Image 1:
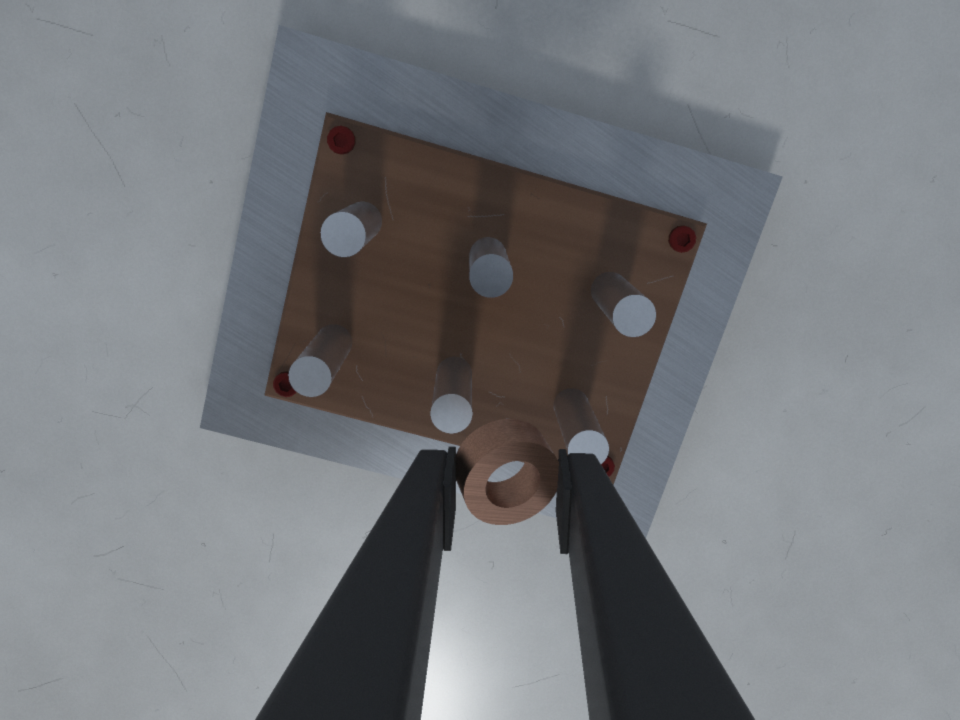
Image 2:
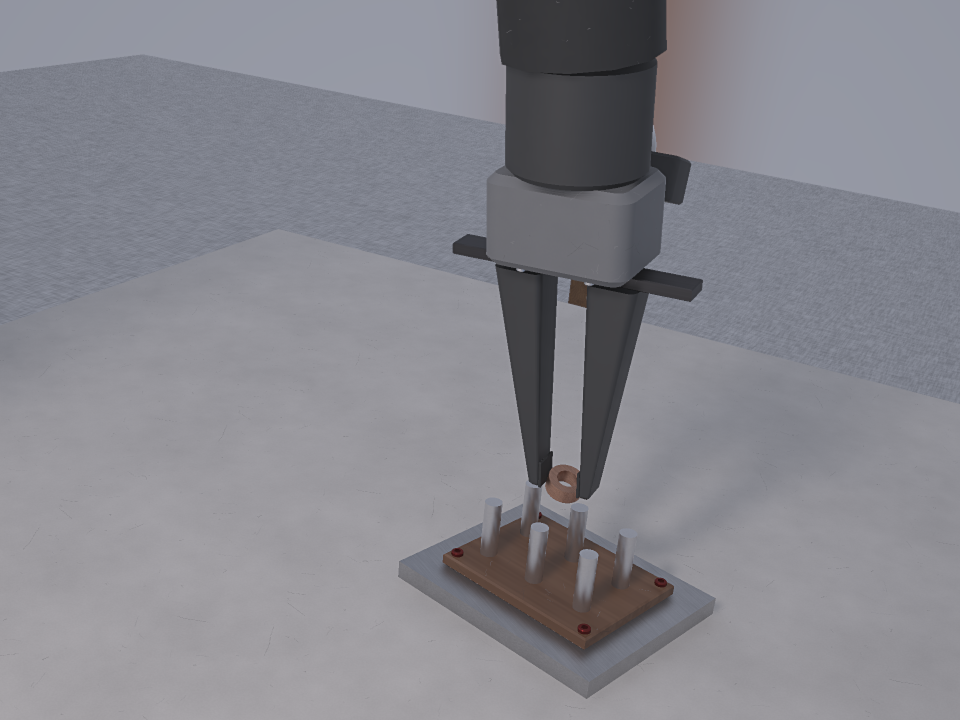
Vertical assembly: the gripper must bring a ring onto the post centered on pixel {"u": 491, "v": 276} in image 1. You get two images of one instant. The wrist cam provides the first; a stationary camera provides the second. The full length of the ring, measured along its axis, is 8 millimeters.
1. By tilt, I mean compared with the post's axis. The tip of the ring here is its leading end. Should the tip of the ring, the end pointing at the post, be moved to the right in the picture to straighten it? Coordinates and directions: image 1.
Yes

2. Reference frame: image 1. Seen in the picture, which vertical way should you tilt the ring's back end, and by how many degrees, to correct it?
Up, 13°

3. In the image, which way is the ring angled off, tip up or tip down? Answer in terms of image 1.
Tip up

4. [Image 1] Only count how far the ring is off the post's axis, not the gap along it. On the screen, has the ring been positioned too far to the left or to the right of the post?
It has been positioned too far to the right.

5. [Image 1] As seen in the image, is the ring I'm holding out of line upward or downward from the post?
downward

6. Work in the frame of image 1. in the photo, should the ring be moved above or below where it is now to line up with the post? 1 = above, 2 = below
1

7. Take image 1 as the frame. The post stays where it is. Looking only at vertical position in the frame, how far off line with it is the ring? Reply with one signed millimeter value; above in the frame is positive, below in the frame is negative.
-32.5 mm
